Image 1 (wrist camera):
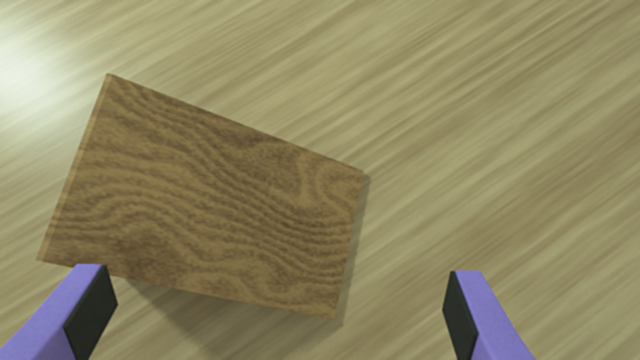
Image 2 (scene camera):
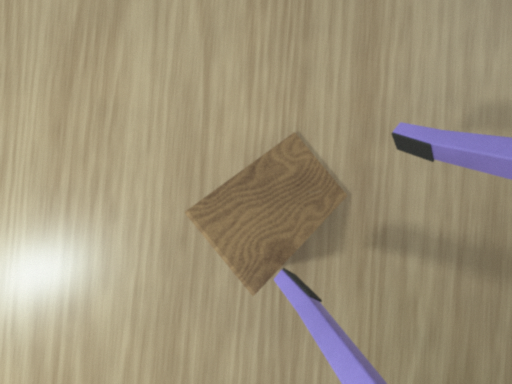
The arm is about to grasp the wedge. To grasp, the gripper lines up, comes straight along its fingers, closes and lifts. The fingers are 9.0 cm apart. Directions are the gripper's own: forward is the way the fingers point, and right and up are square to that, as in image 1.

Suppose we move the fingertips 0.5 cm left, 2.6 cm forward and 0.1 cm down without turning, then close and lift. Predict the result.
A finger hits the wedge on the way in.
